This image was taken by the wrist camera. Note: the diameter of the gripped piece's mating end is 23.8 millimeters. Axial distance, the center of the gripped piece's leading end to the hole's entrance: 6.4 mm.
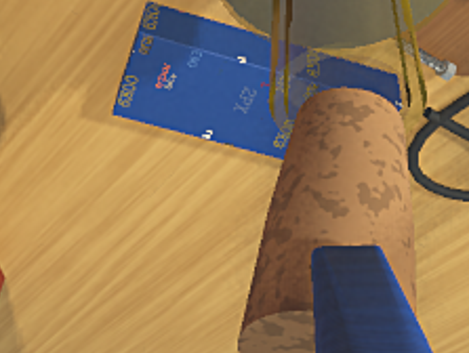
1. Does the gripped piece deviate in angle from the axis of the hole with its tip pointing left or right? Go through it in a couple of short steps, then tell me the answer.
Tip at [349, 126]
20 mm back along its center line: [340, 215]
If it were straight, that would be at [356, 216]
The difference has a component of 15.2 px left
At about 6.12 px/mm, that's 15.2 / 6.12 = 2.5 mm
Its rear end leans asin(2.5 / 20) = 7° that way, so its tip points right
So: Right
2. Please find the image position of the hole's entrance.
[347, 102]
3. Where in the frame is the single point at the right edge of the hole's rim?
[410, 98]
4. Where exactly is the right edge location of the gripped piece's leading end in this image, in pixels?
[404, 128]
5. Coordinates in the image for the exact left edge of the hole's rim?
[284, 106]
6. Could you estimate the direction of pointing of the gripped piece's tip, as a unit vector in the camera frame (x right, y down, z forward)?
[0.15, -0.62, 0.77]
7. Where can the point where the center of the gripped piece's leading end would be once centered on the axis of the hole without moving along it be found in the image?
[348, 126]
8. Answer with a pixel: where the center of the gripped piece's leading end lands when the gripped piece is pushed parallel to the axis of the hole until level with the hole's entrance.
[347, 102]
